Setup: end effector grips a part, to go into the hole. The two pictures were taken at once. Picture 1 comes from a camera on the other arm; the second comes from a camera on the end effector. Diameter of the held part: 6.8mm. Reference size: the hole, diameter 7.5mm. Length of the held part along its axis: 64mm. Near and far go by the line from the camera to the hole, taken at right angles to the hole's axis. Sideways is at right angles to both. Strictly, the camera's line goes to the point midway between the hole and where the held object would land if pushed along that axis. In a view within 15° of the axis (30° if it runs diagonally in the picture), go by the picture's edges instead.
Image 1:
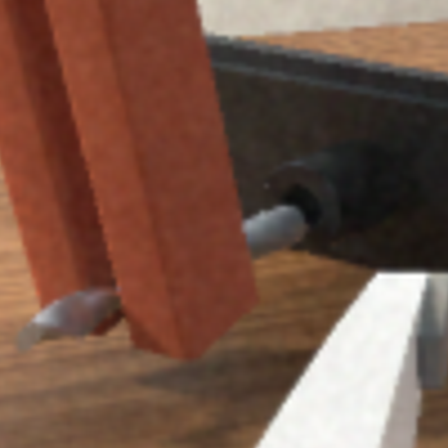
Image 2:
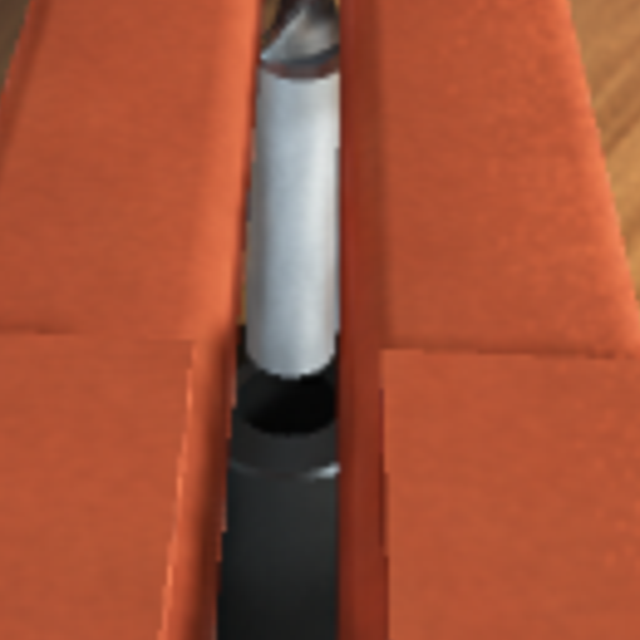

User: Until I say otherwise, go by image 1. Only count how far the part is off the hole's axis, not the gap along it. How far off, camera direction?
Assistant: 1.0 mm too far from the camera.
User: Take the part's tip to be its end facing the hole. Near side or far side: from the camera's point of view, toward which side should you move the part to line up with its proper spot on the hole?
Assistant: Near side
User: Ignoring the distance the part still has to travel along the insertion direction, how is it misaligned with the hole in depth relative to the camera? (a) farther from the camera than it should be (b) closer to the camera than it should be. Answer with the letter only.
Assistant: a
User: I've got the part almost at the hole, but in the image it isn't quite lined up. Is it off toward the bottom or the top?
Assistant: bottom
